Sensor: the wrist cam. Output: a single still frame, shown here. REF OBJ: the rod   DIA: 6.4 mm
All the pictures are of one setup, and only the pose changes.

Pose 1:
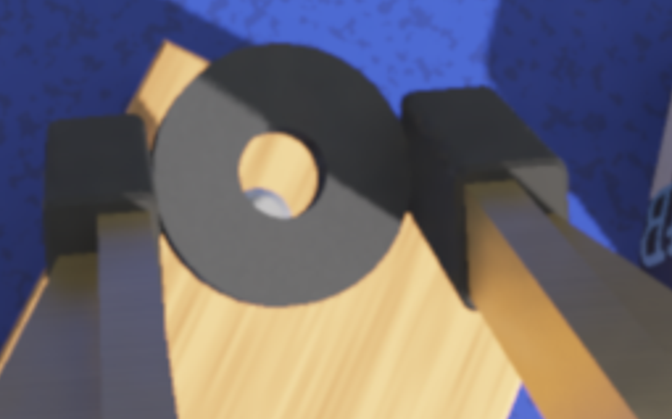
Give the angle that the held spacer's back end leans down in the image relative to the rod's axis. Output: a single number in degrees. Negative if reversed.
+7
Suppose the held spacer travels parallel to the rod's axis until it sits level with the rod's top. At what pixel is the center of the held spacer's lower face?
x=259, y=197
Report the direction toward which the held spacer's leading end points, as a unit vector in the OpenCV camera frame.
[-0.13, 0.25, 0.96]
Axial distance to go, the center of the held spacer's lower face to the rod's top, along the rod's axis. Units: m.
Can't tell exactly from nearly end-on: roughly 0.0000 to 0.0140 m. A look from the side would help.

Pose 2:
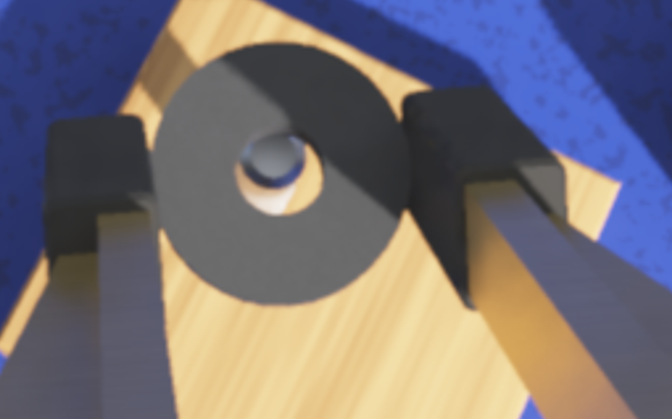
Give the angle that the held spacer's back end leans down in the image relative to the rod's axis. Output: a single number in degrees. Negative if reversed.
+1
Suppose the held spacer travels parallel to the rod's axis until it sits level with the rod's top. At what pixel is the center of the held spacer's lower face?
x=276, y=181
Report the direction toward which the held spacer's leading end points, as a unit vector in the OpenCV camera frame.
[0.00, 0.30, 0.95]
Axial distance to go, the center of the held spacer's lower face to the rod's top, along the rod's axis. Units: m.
Can't tell exactly from nearly end-on: roughly 0.0000 to 0.0070 m. A look from the side would help.

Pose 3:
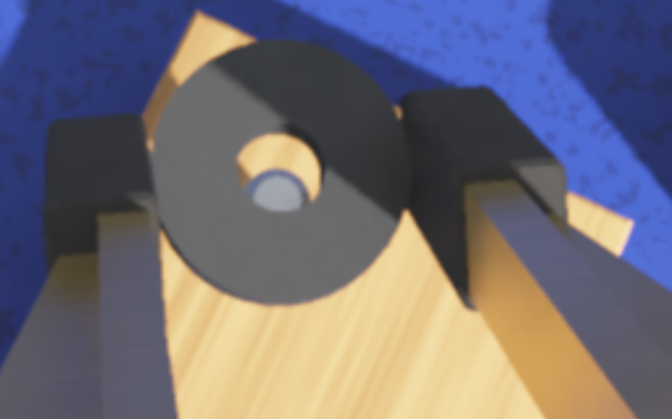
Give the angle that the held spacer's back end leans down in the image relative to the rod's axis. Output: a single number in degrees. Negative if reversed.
0
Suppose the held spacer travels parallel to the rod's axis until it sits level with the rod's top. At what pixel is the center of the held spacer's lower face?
x=276, y=178
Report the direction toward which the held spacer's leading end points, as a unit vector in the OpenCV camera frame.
[-0.04, 0.34, 0.94]
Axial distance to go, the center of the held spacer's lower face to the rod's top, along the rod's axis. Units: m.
Can't tell exactly from nearly end-on: roughly 0.0000 to 0.0050 m. A look from the side would help.

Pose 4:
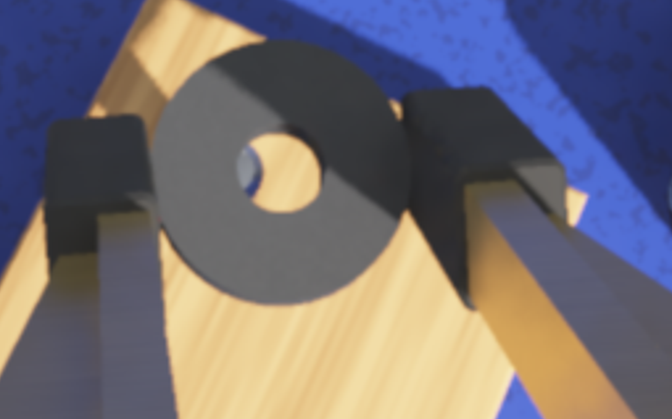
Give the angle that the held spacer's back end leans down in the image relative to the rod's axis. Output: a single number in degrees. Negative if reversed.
0
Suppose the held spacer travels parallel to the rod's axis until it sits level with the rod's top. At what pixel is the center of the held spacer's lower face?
x=276, y=177
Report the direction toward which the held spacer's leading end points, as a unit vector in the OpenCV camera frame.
[-0.04, 0.34, 0.94]
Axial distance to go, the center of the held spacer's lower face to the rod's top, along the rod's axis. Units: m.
Can't tell exactly from nearly end-on: roughly 0.0000 to 0.0050 m. A look from the side would help.

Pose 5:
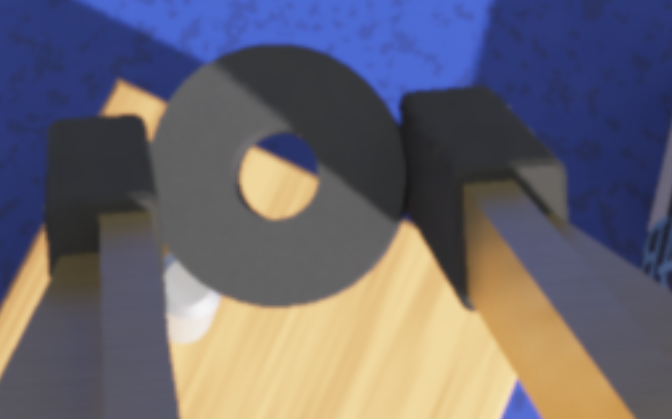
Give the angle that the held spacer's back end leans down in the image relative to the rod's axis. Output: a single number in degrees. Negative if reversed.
+7
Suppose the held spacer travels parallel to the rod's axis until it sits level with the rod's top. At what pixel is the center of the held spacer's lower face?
x=280, y=182
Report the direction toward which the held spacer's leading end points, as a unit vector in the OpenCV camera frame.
[0.19, 0.22, 0.96]
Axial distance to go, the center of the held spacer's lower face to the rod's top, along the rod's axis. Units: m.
Can't tell exactly from nearly end-on: roughly 0.0000 to 0.0080 m. A look from the side would help.

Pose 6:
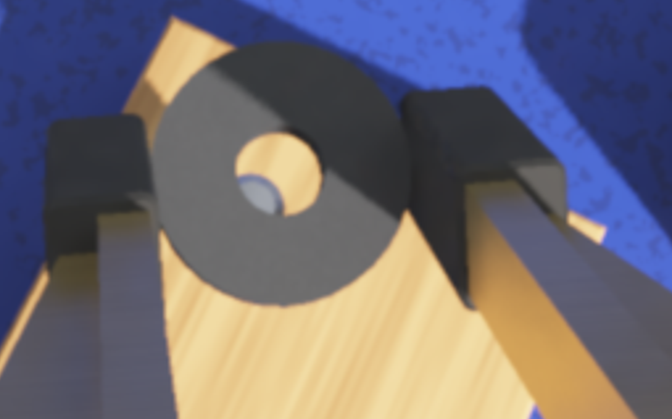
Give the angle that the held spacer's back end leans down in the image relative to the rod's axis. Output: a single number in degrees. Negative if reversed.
+3
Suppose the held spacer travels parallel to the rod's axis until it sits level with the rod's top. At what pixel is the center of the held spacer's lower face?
x=276, y=179
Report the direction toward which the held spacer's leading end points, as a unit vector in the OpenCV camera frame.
[-0.03, 0.30, 0.95]
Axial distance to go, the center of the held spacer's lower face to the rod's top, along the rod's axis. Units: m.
Can't tell exactly from nearly end-on: roughly 0.0000 to 0.0060 m. A look from the side would help.

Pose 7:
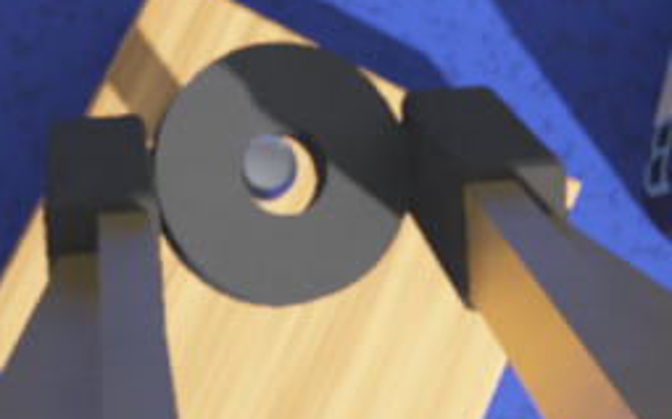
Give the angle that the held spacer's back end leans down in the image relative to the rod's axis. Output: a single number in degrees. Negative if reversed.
-1
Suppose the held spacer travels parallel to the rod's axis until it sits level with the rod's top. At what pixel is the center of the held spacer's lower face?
x=269, y=180
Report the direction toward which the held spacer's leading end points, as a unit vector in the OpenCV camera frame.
[-0.17, 0.30, 0.94]
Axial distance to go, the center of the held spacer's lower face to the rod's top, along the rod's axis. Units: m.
Can't tell exactly from nearly end-on: roughly 0.0000 to 0.0060 m. A look from the side would help.

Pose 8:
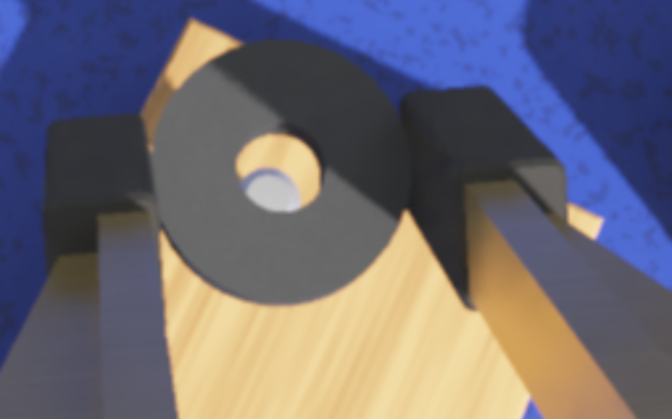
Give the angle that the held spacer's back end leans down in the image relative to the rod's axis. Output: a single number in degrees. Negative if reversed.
0
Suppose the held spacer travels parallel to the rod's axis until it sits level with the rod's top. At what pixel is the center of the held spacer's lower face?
x=268, y=198
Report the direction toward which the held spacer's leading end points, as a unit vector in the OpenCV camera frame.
[-0.04, 0.34, 0.94]
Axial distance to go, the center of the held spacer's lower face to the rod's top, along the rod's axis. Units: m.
Can't tell exactly from nearly end-on: roughly 0.0000 to 0.0160 m. A look from the side would help.
